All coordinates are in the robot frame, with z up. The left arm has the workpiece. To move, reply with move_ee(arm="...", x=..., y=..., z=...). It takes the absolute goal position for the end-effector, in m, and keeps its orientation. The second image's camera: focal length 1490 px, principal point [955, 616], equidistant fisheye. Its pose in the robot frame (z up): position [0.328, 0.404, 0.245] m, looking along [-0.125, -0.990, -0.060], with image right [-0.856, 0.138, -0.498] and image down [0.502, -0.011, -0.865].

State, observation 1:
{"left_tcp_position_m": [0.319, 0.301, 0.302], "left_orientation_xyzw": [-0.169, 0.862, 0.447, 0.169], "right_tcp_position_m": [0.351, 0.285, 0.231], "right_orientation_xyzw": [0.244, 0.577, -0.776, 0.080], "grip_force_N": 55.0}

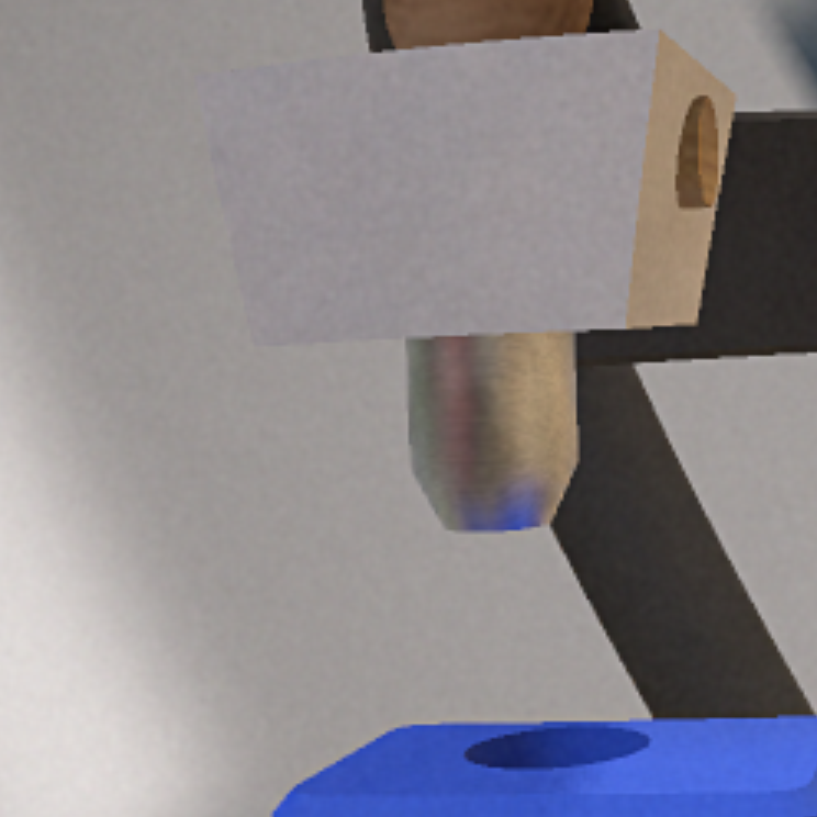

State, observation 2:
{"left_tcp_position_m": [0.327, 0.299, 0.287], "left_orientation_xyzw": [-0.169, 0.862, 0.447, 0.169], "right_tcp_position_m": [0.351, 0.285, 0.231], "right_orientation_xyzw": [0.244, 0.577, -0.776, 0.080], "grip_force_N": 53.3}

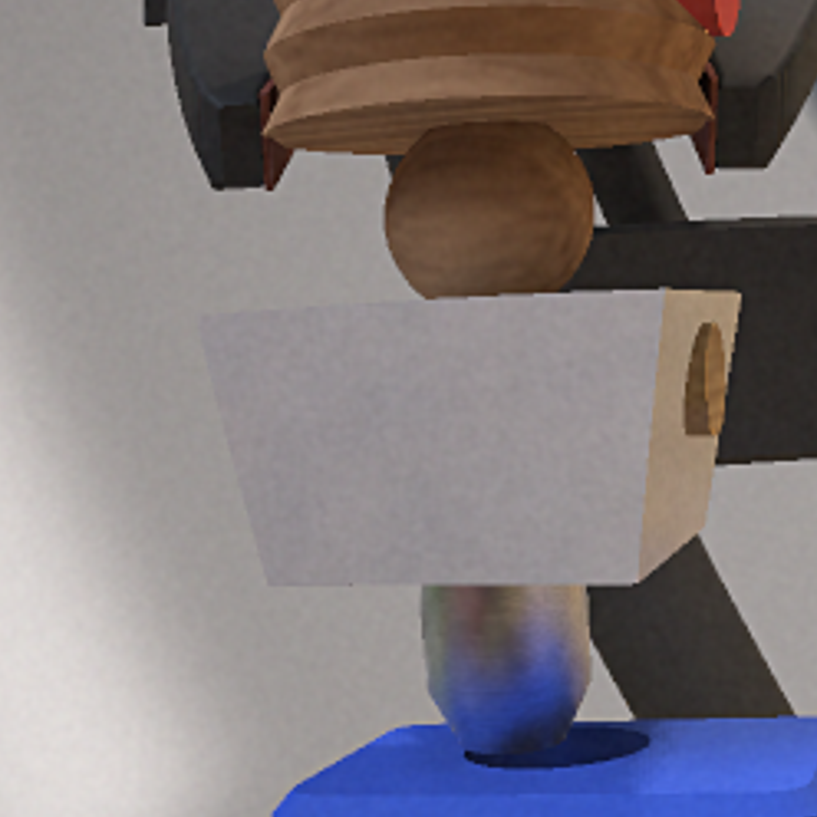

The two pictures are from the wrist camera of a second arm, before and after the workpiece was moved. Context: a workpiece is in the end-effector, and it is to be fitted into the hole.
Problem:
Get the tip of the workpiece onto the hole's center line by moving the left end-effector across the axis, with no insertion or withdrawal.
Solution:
move_ee(arm="left", x=0.324, y=0.299, z=0.285)
